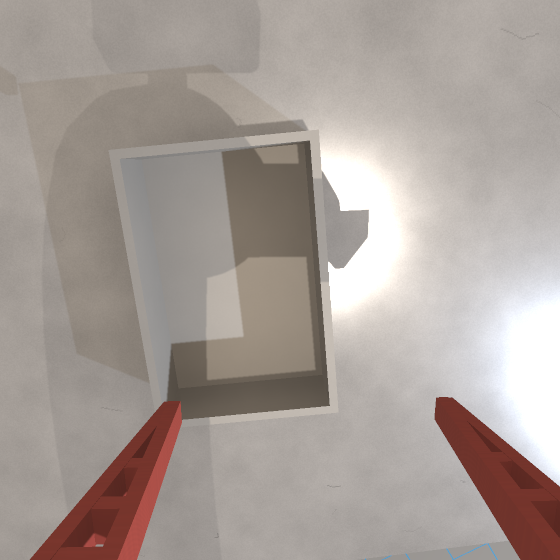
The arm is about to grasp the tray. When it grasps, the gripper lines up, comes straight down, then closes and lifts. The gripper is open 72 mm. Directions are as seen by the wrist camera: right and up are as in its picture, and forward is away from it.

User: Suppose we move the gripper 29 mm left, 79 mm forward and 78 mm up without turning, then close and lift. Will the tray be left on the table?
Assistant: Yes.

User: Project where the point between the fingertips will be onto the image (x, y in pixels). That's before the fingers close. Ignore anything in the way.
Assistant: (233, 190)

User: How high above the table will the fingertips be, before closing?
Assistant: 25 mm

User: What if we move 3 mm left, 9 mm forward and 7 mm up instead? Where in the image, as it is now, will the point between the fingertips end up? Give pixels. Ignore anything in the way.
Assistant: (296, 377)

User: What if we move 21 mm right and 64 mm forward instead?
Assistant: (349, 367)

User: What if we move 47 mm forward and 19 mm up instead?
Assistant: (301, 327)

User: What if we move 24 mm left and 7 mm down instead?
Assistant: (223, 433)
